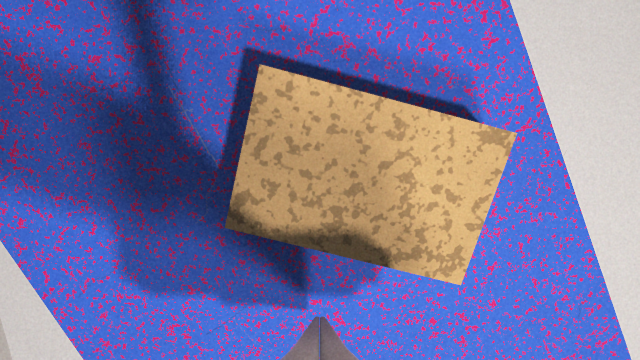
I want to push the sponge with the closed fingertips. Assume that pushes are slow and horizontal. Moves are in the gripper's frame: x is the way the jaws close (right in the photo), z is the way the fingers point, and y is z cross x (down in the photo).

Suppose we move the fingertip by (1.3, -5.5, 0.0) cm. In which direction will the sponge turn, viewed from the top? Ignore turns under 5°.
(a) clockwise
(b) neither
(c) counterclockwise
b

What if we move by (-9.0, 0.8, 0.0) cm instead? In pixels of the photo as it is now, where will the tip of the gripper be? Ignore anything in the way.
(109, 349)
